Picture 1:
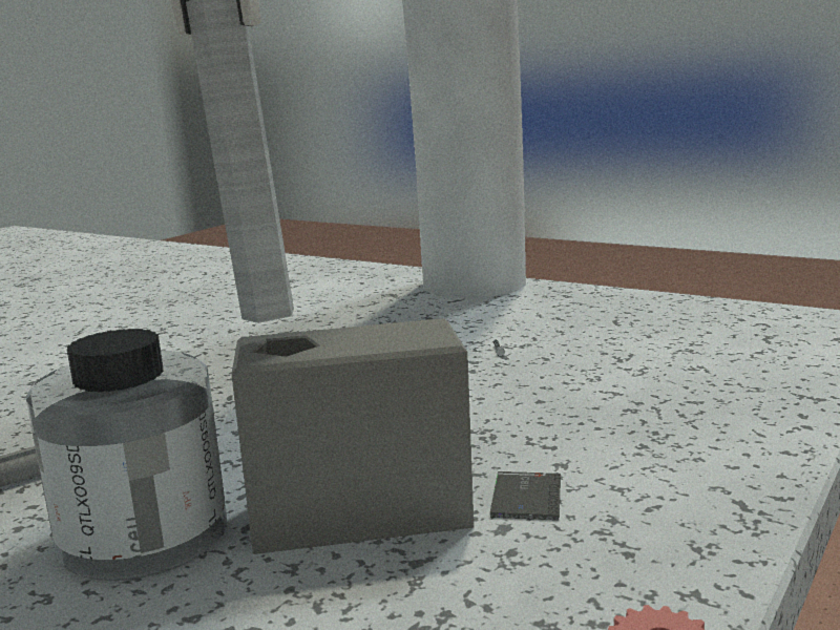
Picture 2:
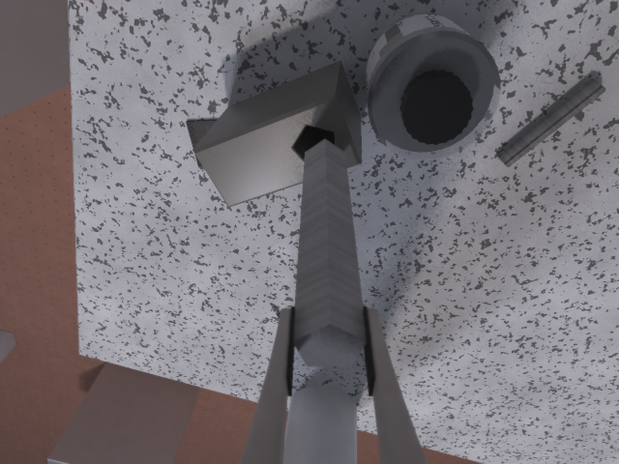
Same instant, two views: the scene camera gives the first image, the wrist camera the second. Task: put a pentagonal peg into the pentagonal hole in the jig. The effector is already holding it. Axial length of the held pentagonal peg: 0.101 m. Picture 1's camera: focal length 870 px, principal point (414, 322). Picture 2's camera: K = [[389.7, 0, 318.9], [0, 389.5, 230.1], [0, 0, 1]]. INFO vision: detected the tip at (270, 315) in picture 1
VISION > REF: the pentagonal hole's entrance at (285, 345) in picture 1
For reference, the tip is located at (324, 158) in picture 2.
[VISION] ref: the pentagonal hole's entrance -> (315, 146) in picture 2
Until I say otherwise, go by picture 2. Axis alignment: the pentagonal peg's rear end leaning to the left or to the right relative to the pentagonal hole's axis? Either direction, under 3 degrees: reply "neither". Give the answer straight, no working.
Right
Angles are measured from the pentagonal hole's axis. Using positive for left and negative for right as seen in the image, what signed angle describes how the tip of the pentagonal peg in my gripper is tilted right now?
5°
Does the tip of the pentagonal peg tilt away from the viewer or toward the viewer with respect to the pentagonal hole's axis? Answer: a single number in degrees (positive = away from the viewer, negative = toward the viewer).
-1
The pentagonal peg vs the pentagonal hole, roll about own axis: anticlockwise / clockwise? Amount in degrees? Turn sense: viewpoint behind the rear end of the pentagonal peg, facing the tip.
Clockwise, 23 degrees
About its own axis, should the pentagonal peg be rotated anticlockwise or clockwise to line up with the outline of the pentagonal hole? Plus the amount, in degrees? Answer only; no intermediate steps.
Anticlockwise, 23 degrees
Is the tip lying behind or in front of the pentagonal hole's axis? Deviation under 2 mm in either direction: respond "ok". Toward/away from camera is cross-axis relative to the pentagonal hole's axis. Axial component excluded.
ok
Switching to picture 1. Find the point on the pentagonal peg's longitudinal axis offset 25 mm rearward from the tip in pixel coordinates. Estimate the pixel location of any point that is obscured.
(257, 242)
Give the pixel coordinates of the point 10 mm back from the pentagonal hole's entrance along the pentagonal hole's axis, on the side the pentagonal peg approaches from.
(283, 317)
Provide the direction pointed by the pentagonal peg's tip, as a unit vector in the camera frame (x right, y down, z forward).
[0.12, 0.96, 0.24]
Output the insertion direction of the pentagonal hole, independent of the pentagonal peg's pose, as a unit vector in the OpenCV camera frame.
[0.05, 0.96, 0.29]
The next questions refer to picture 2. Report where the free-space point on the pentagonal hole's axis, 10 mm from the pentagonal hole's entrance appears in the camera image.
(313, 156)
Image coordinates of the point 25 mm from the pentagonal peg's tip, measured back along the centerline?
(325, 187)
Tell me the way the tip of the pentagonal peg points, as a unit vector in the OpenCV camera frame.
[0.00, -0.61, 0.79]
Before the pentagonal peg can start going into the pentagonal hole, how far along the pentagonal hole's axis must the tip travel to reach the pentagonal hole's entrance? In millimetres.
10.1 mm
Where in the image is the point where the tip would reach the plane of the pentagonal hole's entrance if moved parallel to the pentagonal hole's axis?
(326, 149)
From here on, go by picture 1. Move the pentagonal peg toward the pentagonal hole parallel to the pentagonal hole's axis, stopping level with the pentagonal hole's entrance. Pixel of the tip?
(273, 344)
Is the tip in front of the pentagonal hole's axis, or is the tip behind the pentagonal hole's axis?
Behind
